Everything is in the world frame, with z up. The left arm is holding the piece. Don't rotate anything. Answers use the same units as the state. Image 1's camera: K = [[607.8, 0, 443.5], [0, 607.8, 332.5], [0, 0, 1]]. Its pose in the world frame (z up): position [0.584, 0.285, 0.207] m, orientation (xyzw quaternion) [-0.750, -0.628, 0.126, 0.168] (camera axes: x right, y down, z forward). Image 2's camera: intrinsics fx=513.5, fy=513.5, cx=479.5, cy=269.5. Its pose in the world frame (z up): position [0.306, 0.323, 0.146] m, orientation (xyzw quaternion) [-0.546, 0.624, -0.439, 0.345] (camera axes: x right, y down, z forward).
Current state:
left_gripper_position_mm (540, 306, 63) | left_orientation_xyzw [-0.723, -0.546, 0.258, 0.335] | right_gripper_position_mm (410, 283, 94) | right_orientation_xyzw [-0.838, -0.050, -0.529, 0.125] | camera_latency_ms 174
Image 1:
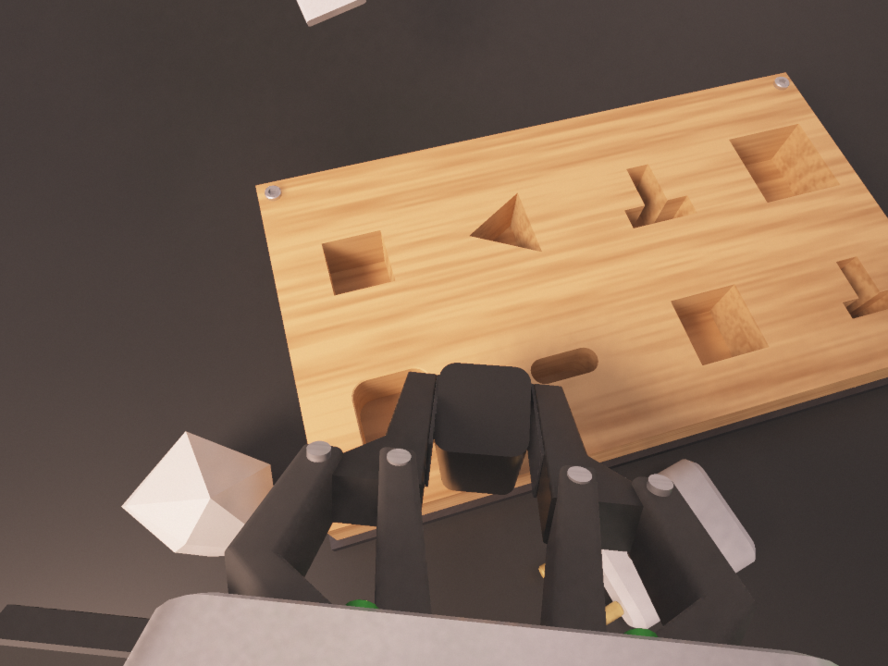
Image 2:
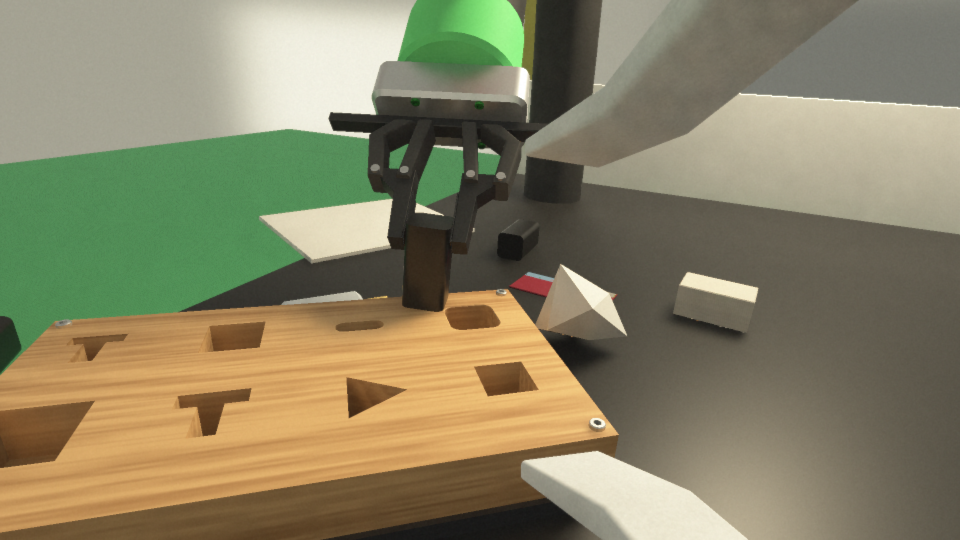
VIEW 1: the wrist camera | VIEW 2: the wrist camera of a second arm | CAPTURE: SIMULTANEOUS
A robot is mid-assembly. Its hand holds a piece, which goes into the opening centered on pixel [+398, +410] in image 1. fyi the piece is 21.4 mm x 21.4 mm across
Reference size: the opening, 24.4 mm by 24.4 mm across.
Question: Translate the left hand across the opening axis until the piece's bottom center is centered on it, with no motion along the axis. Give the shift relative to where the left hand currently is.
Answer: (-18, -21, 0)

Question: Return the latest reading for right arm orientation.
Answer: [-0.838, -0.050, -0.529, 0.125]
